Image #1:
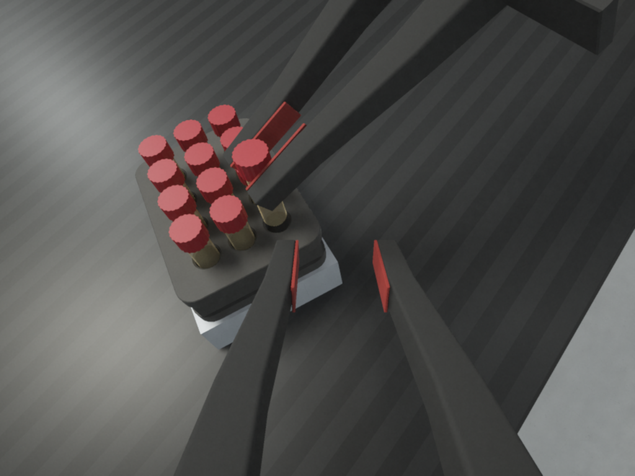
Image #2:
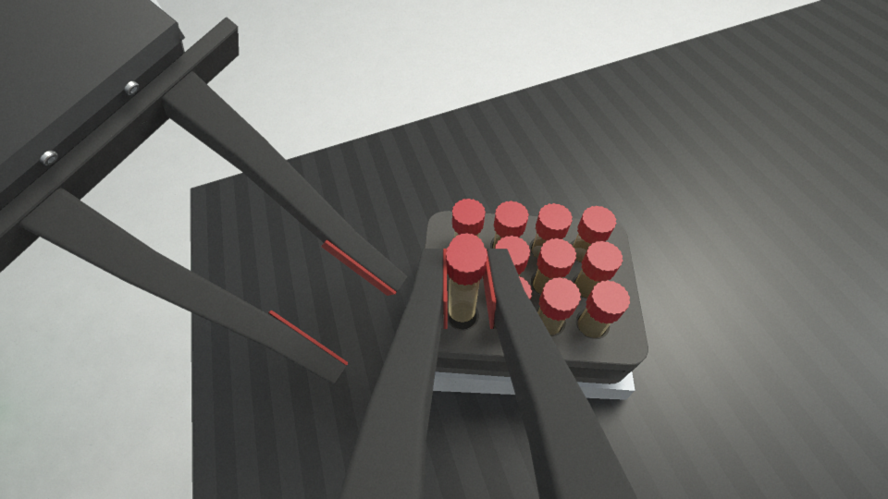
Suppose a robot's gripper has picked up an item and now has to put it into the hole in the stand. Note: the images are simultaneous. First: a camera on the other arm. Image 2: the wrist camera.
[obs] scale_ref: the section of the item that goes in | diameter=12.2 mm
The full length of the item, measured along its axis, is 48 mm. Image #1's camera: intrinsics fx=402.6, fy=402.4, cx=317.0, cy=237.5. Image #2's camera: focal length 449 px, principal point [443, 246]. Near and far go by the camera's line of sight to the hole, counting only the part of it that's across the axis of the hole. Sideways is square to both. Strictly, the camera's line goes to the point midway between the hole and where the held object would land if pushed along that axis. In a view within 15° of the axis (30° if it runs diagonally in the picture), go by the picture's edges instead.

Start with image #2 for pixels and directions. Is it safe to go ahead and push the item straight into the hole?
Yes. It's lined up and straight, so slide it straight in.
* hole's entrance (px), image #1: [277, 220]
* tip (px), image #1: [275, 217]
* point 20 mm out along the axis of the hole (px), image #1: [268, 198]
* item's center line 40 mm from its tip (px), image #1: [254, 165]
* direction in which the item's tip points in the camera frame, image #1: [0.13, 0.51, 0.85]
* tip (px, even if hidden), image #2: [461, 310]
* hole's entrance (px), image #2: [462, 314]
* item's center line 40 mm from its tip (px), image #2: [465, 265]
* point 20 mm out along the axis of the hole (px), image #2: [464, 295]
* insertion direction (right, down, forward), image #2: [0.00, 0.55, 0.84]
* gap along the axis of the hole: 4.4 mm
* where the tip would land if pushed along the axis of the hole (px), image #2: [461, 314]
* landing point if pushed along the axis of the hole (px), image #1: [277, 221]
